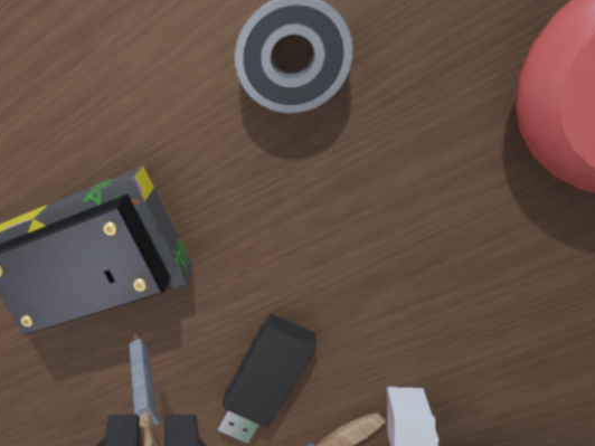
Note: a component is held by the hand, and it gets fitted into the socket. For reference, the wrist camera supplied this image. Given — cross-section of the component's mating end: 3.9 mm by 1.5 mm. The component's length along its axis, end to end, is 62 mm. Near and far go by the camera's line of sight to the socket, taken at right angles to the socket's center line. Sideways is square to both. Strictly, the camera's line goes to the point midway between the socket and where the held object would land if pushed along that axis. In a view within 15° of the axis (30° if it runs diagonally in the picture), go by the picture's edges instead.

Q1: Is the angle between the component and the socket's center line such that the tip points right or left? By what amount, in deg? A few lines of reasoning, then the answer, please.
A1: Tip at (138, 338)
30 mm back along its center line: (145, 407)
If it were straight, that would be at (108, 408)
The difference has a component of 32.3 px right
At about 3.9 px/mm, that's 32.3 / 3.9 = 8.3 mm
Its rear end leans asin(8.3 / 30) = 16° that way, so its tip points left
Answer: left, 16°
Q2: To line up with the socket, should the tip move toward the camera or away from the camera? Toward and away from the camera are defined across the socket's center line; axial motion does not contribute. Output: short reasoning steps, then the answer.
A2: Tip at (138, 338), socket at (109, 276)
Gap along the axis ≈ 3.1 mm
Pushed straight in, it lands at (140, 332)
Its miss has a component of 34.8 px away from the camera
Scale that way ≈ 2.62 px/mm
Offset = 34.8 / 2.62 = 13.3 mm
Answer: toward
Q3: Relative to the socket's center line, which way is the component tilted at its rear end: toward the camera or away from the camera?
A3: toward
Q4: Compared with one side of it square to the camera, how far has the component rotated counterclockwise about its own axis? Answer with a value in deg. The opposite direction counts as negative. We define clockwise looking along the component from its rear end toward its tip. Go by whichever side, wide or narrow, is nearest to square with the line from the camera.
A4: 22
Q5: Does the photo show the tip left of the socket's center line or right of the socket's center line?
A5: right
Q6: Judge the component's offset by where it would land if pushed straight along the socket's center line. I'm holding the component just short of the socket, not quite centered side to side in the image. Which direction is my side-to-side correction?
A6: Leftward.
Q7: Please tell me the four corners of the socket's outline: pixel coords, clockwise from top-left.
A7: (103, 271), (109, 269), (115, 281), (109, 283)
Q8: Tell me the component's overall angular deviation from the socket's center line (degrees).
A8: 19°
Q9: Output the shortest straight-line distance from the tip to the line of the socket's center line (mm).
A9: 21.2 mm
